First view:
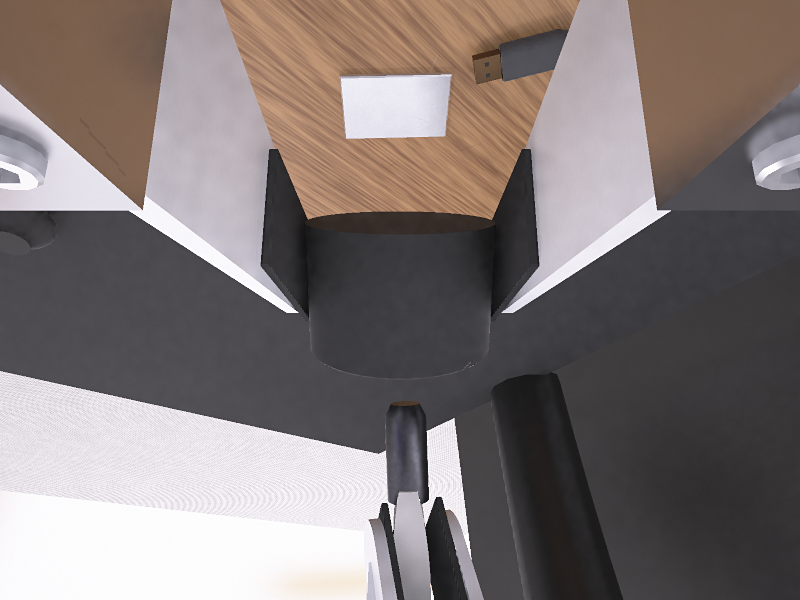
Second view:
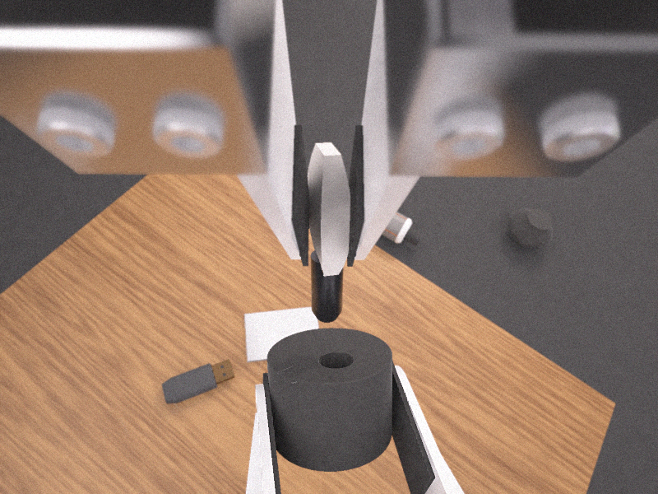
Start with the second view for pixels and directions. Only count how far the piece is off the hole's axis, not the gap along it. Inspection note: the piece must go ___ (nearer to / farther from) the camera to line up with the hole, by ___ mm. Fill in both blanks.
Nearer to, 2.5 mm

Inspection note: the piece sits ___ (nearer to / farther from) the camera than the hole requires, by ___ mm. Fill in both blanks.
Farther from, 2.5 mm

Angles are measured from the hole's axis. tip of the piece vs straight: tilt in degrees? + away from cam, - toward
+18°

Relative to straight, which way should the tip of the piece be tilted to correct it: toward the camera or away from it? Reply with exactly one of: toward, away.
toward

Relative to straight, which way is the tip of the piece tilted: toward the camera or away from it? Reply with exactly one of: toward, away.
away

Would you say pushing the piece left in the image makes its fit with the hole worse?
Yes

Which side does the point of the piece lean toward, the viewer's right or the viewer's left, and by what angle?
The viewer's left, 2°

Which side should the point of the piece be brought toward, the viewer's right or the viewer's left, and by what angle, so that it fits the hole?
The viewer's right, 2°

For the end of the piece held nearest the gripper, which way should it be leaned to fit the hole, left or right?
left
